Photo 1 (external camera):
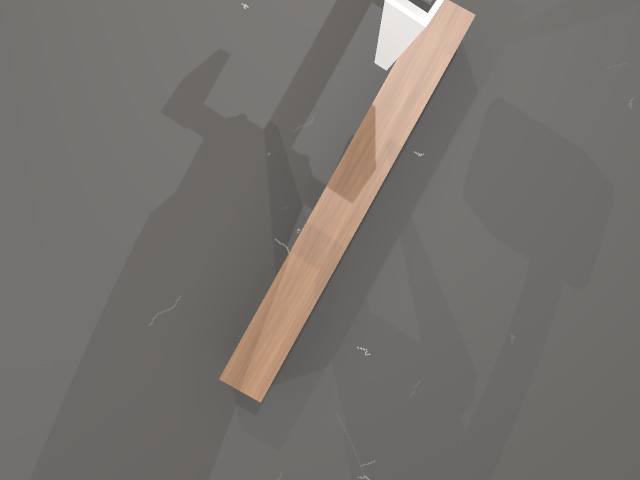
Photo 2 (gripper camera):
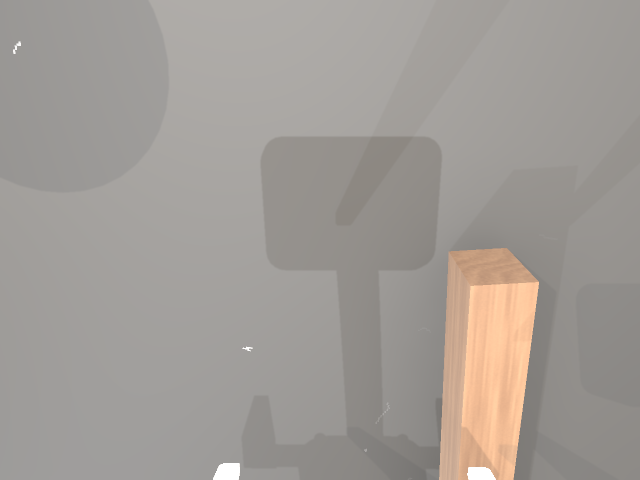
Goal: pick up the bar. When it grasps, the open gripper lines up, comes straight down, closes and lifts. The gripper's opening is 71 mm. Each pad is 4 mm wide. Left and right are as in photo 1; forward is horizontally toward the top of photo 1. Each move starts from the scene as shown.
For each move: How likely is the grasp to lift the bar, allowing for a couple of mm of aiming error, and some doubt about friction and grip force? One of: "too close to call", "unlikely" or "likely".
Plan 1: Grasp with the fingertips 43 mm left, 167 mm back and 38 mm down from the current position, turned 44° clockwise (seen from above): unlikely
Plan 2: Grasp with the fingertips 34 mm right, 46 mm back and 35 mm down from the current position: likely
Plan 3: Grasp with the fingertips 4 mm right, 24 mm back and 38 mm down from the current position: unlikely
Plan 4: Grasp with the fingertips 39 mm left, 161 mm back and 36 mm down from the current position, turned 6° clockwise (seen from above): unlikely
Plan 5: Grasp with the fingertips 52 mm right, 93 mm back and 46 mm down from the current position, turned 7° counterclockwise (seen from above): unlikely
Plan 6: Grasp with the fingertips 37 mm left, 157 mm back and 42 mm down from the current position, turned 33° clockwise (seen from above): unlikely
